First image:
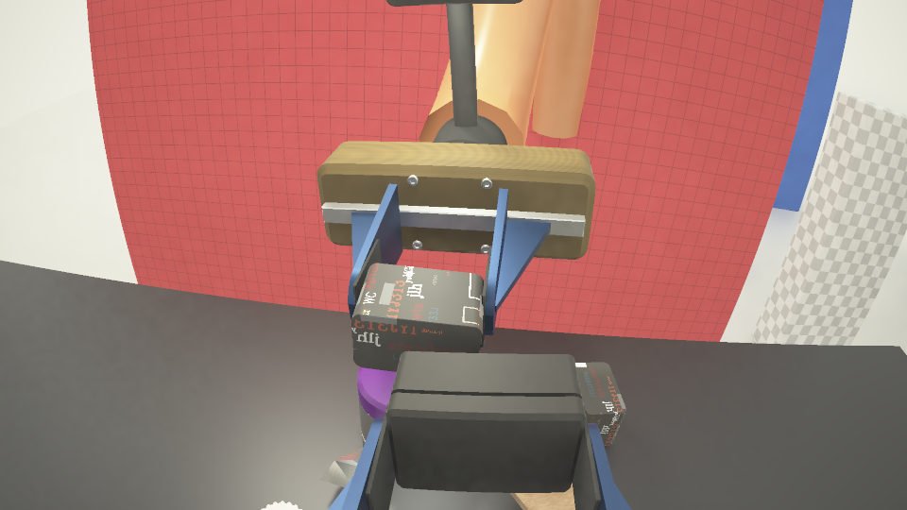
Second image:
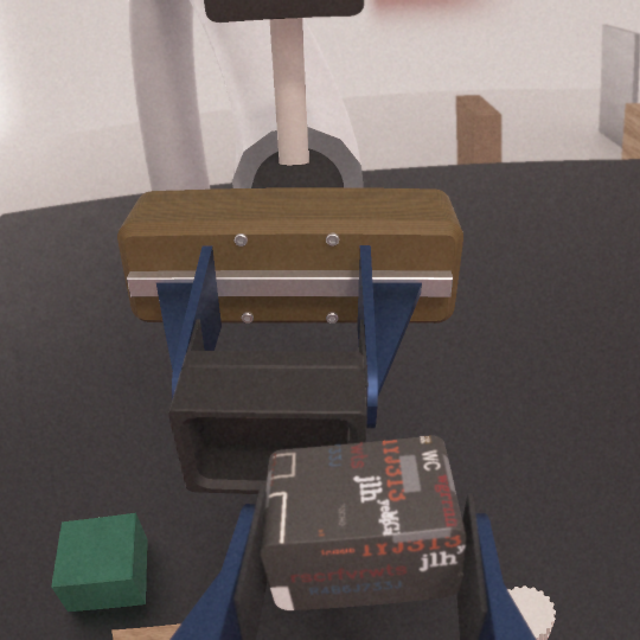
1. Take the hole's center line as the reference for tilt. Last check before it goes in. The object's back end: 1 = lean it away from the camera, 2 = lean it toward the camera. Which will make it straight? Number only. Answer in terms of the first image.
1
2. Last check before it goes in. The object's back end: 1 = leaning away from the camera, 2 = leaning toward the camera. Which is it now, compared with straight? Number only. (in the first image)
2
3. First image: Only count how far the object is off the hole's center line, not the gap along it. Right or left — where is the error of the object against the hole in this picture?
Left
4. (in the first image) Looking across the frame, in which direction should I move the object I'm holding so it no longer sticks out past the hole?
To the right.
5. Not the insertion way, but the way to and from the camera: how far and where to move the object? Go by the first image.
4.0 mm farther from the camera
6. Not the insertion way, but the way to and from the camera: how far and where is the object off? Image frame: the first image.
4.0 mm too close to the camera
